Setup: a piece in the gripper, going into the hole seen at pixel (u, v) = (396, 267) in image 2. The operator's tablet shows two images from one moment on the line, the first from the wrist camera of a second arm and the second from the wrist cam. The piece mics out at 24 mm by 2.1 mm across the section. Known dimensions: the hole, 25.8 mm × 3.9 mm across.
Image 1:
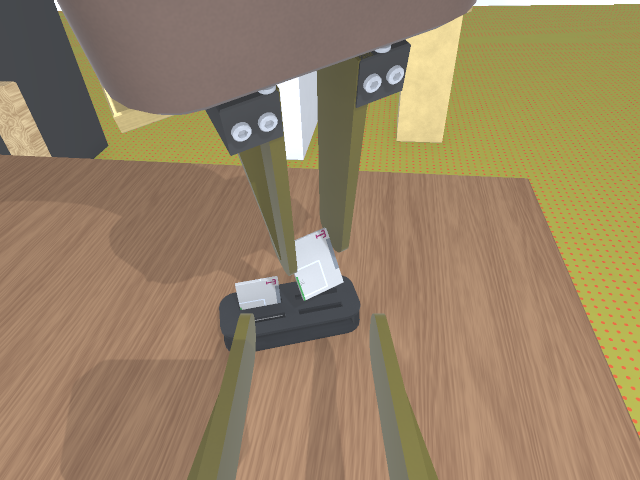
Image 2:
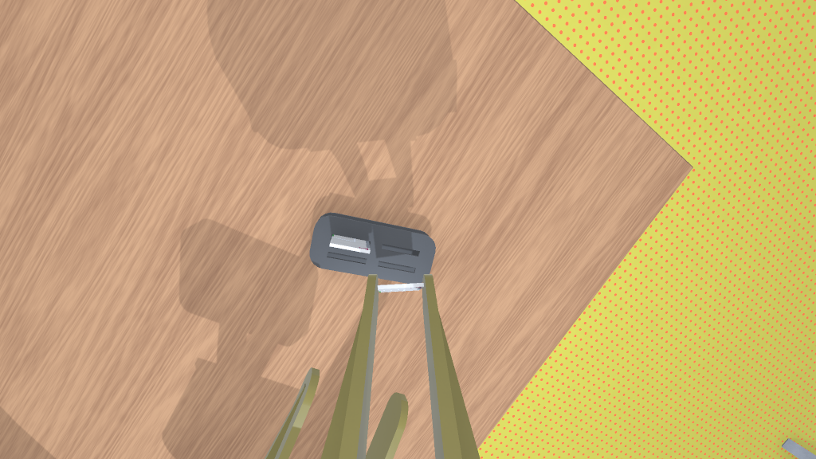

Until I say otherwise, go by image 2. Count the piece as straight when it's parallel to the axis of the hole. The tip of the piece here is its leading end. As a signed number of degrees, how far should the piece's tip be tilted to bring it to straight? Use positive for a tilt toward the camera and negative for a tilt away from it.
+26°
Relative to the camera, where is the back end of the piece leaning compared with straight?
Toward the camera
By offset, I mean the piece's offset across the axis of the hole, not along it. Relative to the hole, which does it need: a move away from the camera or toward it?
toward
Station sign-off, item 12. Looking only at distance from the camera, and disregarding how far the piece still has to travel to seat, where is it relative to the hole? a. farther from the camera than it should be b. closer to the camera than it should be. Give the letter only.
a
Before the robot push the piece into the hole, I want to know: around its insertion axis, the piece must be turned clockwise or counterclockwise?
Clockwise
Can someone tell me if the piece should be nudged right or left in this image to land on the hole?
It should be nudged right.
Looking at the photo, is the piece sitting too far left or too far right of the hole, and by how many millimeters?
Too far left, 3.5 mm
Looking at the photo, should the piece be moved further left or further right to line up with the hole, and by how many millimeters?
Further right, 3.5 mm
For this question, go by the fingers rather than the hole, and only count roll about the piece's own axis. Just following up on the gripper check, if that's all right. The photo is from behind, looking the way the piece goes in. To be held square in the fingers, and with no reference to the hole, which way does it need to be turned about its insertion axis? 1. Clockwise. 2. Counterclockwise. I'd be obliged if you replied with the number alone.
1
